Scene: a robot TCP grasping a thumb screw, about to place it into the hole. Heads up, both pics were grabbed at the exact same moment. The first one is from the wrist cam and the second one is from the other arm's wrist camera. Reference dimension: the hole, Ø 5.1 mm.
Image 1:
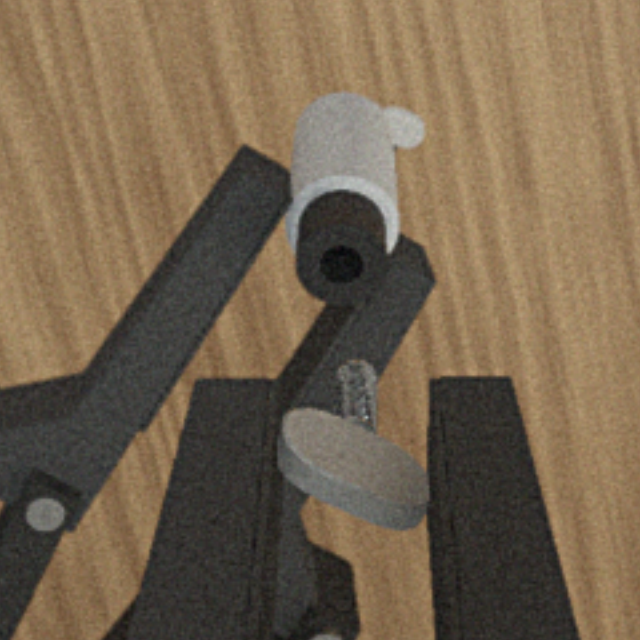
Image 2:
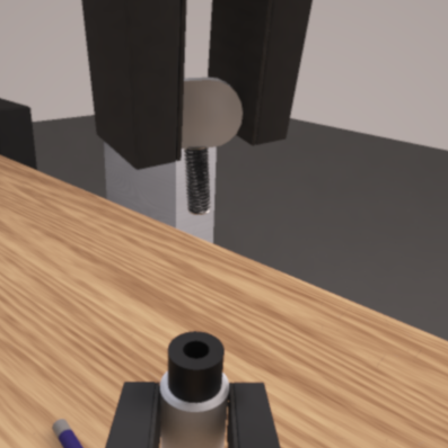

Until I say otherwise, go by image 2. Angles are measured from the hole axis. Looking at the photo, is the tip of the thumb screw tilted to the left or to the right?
To the right.
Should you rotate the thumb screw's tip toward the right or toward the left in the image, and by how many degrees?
Toward the left, 4°
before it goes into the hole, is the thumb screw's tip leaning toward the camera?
yes
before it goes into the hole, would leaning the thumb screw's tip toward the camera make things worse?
yes
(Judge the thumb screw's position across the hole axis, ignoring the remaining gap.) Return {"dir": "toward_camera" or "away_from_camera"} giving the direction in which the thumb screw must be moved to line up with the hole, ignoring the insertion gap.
{"dir": "toward_camera"}
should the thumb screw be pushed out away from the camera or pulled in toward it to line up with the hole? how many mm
pulled in toward the camera, 3.7 mm
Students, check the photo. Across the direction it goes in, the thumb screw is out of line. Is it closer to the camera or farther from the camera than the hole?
Farther
